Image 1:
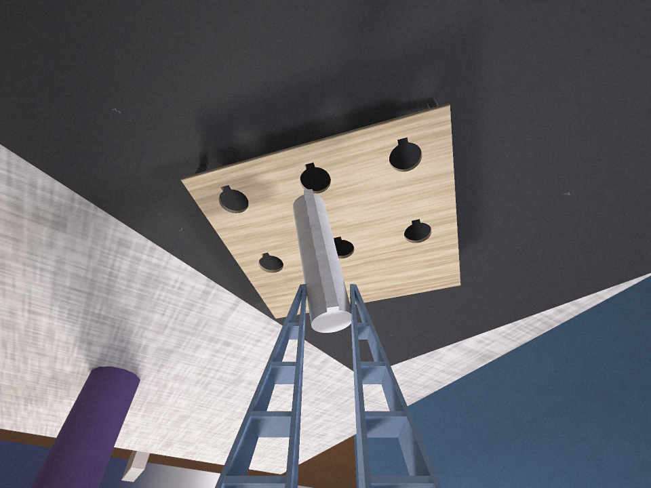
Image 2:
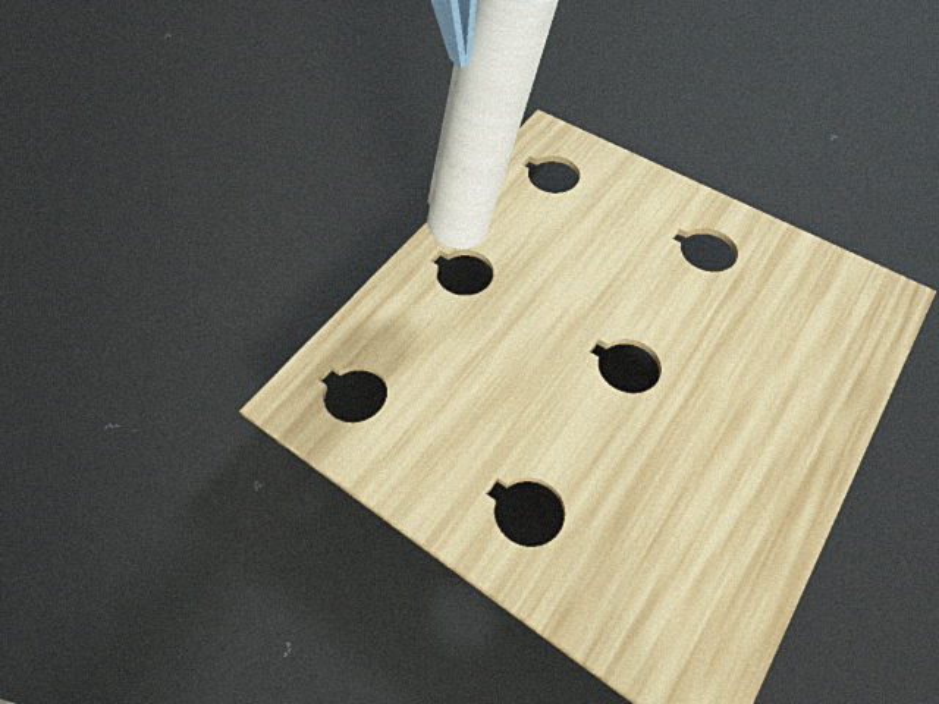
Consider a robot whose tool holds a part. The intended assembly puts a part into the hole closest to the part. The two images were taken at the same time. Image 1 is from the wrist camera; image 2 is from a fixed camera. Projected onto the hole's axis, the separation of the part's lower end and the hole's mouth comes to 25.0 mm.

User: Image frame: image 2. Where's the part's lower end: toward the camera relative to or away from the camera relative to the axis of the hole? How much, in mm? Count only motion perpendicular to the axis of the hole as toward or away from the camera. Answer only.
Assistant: 2.2 mm toward
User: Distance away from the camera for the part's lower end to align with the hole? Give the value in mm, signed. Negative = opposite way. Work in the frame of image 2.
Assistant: 2.2
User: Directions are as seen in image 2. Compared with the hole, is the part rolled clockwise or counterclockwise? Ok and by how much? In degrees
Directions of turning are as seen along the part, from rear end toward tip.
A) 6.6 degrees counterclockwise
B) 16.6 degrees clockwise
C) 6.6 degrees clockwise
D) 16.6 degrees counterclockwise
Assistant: B
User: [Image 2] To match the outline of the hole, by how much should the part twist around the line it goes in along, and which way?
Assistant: Anticlockwise, 16.6°.
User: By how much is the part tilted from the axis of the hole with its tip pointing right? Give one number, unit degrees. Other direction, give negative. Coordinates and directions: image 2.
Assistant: -11.0
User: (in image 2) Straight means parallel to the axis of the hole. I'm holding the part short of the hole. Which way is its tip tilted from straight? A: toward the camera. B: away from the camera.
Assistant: A
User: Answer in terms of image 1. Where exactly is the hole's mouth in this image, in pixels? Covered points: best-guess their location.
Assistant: [315, 180]
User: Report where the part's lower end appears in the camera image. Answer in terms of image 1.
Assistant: [308, 206]
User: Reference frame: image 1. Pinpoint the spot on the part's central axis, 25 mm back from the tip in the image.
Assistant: [315, 238]
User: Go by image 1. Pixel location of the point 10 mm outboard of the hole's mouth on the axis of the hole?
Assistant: [314, 190]
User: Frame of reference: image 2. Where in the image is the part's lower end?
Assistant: [457, 225]
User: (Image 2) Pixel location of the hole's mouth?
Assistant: [465, 272]
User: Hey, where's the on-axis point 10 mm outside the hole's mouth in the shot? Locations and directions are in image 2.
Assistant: [464, 252]
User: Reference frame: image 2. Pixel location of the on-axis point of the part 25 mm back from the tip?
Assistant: [473, 159]
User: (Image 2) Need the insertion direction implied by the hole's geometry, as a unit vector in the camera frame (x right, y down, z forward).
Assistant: [0.01, 0.53, 0.85]
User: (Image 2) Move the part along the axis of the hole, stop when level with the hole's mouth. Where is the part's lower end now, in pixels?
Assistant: [458, 277]
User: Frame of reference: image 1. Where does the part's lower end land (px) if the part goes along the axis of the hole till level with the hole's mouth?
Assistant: [310, 181]
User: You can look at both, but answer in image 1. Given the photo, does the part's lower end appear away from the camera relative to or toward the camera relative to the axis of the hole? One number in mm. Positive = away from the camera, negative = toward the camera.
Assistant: 0.8
